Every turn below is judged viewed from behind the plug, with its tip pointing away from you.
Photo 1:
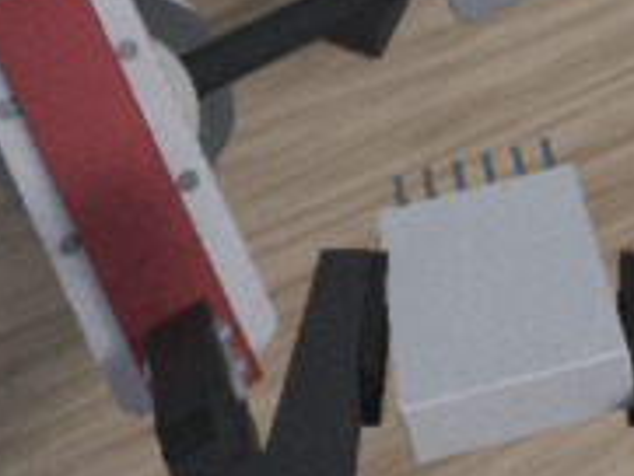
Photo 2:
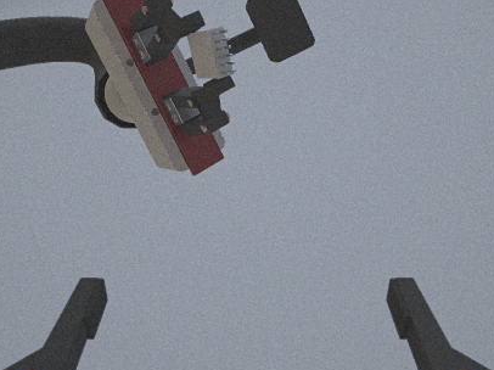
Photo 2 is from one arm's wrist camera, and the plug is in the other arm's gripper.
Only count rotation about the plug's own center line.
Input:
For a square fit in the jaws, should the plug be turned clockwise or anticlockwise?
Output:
Clockwise
